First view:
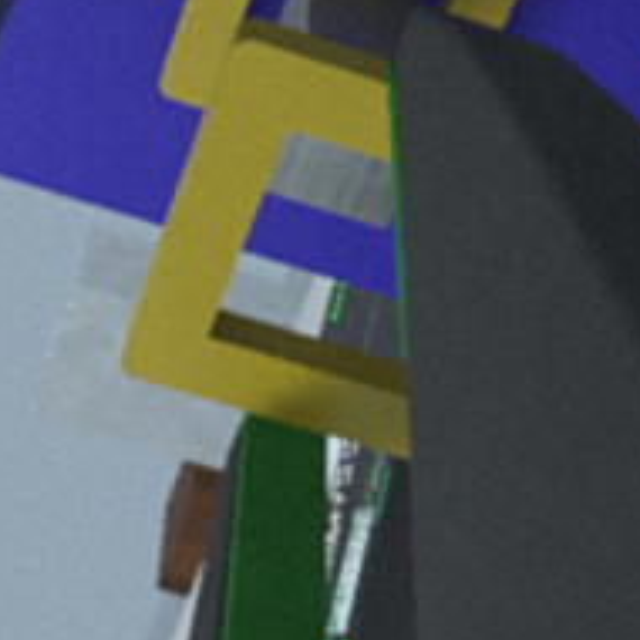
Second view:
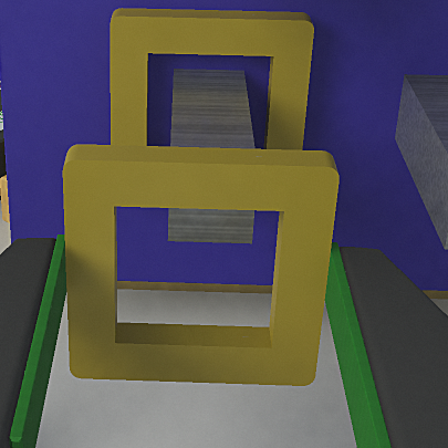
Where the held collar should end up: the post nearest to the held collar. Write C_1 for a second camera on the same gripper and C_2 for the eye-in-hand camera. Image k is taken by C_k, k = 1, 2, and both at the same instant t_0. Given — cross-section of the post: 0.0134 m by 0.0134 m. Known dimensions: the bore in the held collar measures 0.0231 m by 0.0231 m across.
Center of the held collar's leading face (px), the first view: (366, 244)
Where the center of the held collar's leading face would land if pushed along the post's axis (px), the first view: (365, 183)
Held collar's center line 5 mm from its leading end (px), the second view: (195, 279)
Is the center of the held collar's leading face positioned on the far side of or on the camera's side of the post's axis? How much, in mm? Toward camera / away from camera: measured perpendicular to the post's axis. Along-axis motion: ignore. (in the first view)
Far side, 3 mm
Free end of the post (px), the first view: (346, 154)
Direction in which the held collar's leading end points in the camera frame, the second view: [0.04, -0.48, 0.88]
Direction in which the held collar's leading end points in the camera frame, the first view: [0.04, -0.48, 0.88]
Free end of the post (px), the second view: (211, 205)
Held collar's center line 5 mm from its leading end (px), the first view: (367, 274)
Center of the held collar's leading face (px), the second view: (195, 260)
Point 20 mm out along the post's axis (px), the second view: (214, 276)
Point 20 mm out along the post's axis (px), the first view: (346, 264)
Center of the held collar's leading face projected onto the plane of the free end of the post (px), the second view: (195, 221)
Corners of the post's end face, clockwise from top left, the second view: (169, 165), (257, 168), (252, 243), (167, 241)
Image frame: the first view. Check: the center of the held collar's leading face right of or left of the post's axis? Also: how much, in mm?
Right, 2 mm
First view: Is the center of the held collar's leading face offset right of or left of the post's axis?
Right
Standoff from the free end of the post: 11 mm
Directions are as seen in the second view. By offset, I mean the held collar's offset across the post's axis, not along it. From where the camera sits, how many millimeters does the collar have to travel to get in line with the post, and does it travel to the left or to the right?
3 mm, to the right
